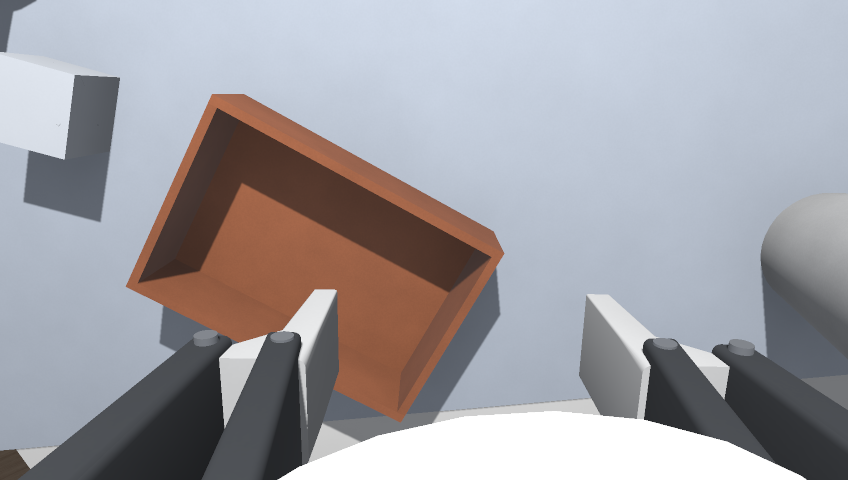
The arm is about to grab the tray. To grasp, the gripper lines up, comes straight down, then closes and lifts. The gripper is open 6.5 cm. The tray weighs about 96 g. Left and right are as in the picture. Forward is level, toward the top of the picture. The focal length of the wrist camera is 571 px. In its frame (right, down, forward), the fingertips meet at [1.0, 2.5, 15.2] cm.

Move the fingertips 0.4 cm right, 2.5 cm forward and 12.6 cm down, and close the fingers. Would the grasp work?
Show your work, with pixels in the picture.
Open fingertips: [386, 173] and [524, 175]
Their height above the table: 1.1 cm
Way in: a finger hits the tray at [366, 178].
Answer: No.

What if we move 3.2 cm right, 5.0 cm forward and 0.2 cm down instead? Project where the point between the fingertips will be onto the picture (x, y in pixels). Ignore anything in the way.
[594, 145]

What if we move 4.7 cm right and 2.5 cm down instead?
[608, 301]

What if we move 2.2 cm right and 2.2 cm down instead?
[529, 304]

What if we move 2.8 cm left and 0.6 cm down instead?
[358, 325]

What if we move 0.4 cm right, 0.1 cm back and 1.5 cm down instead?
[471, 315]

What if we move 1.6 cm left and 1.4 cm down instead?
[400, 314]

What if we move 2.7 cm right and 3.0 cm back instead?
[554, 434]

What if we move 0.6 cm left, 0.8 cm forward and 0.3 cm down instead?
[437, 301]
